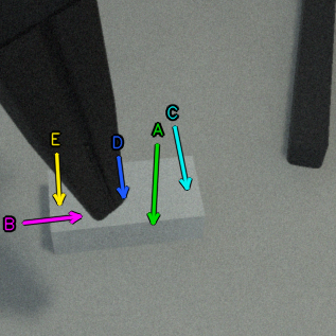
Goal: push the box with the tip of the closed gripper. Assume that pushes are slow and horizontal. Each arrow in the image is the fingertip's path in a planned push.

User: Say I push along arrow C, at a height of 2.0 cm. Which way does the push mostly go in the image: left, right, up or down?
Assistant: down

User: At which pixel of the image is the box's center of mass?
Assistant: (125, 204)

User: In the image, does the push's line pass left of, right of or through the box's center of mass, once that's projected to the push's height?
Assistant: Right of it

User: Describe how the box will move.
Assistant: It slides, and turns clockwise by about 20° (seen from above).
